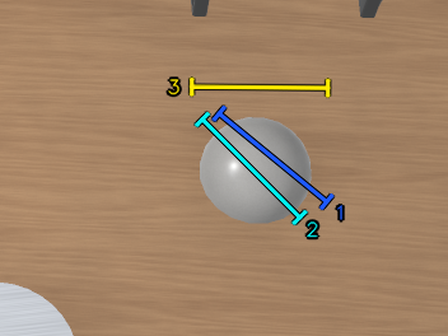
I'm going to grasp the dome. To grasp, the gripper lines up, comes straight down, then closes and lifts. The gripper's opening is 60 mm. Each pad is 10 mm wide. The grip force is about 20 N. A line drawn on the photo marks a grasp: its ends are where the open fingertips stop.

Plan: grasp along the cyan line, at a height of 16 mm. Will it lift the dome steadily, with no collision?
No
